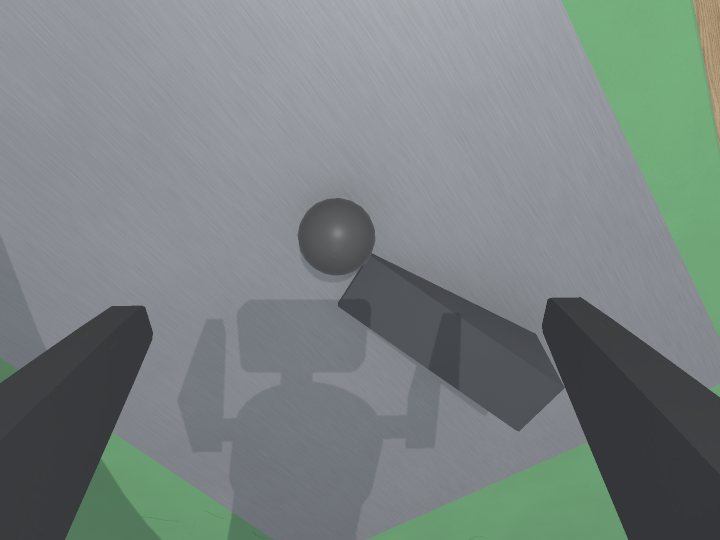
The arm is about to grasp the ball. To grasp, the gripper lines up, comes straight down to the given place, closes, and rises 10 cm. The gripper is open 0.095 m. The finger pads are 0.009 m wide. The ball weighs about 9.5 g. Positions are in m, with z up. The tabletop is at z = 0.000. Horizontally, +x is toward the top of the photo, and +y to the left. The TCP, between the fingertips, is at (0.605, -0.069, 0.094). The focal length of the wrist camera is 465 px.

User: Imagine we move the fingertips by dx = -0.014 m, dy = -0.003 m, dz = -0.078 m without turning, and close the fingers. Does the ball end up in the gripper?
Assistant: Yes

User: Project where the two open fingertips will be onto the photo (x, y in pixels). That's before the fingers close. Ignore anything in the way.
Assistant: (241, 231) and (478, 227)

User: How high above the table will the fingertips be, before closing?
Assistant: 0.016 m

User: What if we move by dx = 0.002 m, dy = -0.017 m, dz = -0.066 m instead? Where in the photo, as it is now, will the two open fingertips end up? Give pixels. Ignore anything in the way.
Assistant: (265, 207) and (528, 201)
